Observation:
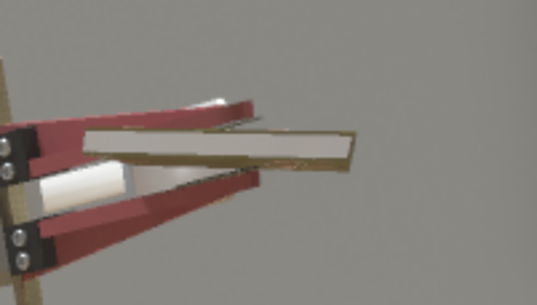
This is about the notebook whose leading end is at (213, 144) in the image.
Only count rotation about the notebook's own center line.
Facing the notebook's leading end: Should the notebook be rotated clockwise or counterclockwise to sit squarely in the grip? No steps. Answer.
counterclockwise
